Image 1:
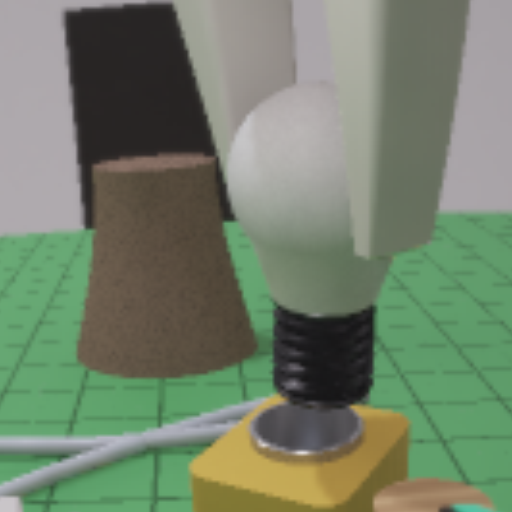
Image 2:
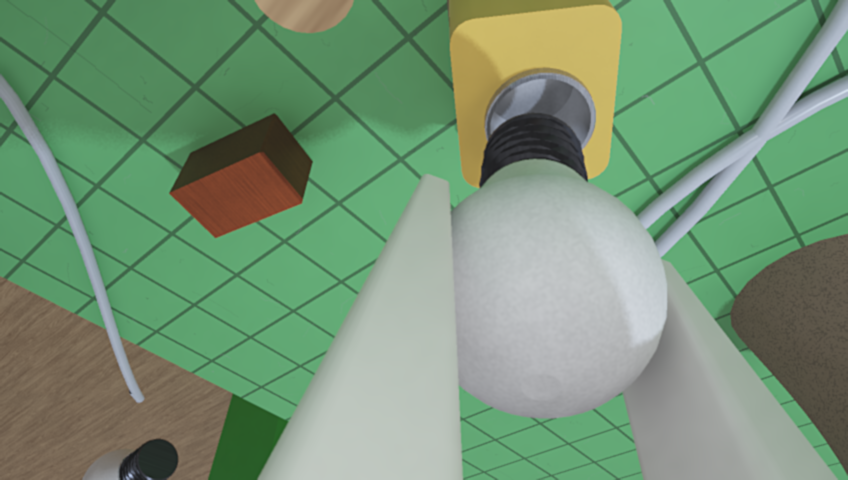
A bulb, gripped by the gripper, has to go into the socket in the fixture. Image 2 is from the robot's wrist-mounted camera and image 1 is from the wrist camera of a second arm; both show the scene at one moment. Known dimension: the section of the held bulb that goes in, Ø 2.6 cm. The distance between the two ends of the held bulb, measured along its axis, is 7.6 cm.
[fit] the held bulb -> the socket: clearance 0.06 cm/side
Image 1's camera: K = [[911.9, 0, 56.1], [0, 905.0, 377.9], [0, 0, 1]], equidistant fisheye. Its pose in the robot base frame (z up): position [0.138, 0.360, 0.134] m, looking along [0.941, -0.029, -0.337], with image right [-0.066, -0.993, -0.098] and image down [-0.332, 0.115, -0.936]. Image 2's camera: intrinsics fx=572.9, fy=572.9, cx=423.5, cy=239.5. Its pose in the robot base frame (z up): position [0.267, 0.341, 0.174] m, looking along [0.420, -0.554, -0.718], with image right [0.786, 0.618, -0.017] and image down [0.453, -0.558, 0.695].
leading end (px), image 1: [322, 385]
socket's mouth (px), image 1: [306, 423]
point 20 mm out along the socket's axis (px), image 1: [303, 352]
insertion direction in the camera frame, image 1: [0.15, 0.91, 0.39]
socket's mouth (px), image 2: [540, 125]
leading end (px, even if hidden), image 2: [531, 156]
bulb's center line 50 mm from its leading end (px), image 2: [537, 278]
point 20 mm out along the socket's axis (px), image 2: [550, 165]
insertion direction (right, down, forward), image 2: [0.03, -0.64, 0.77]
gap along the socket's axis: 10.3 mm
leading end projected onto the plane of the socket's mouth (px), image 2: [527, 136]
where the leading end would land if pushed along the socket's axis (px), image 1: [323, 421]
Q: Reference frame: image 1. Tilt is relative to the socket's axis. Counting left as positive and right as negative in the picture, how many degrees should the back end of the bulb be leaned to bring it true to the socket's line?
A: 3°
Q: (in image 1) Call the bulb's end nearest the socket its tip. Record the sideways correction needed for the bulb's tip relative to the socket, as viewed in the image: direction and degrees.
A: Right, 3°
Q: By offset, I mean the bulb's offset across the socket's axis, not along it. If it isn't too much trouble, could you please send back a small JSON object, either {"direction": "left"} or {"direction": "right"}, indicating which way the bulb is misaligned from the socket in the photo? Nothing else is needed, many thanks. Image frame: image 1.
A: {"direction": "right"}
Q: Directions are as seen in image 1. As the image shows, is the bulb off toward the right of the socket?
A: Yes
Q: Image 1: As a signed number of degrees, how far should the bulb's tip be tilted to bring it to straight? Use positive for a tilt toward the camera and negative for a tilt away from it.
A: +6°
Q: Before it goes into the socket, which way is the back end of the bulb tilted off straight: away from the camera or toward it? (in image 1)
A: The back end is tilted 6° toward the camera.
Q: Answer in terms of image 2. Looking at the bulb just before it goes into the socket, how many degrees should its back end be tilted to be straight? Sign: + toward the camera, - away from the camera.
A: -5°
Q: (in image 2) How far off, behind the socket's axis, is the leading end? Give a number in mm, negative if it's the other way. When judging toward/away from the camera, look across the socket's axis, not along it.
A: 2.1
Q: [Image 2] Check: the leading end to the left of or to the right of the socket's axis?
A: left
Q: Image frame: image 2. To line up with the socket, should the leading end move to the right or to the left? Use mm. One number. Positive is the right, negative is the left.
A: 4.0
